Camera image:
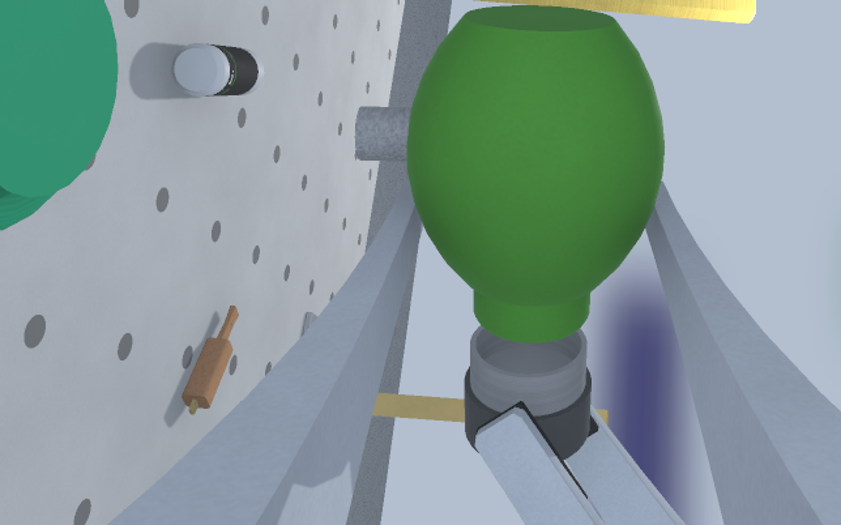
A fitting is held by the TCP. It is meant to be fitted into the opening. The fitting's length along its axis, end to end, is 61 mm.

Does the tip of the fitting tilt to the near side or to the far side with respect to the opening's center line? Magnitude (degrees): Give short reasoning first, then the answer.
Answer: If it were straight, the fitting would be seen about 59° from end-on
It's seen about 59° from end-on
Its tail end leans 59 - 59 = 0°
Answer: 0°
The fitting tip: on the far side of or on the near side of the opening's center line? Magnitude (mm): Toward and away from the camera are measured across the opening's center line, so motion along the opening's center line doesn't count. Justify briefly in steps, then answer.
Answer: Tip at (531,312), opening at (528,342)
Gap along the axis ≈ 22.6 mm
Pushed straight in, it lands at (529,403)
Its miss has a component of 61.3 px to the near side
Scale that way ≈ 2.6 px/mm
Offset = 61.3 / 2.6 = 23.6 mm
Answer: 23.6 mm to the near side
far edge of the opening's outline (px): (529,314)
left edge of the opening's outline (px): (475,341)
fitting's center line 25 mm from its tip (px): (534,200)
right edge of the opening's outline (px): (581,342)
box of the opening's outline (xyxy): [475, 314, 581, 373]
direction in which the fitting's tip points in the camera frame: [-0.04, 0.95, 0.31]
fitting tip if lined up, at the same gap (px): (530,259)
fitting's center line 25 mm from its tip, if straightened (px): (533,200)
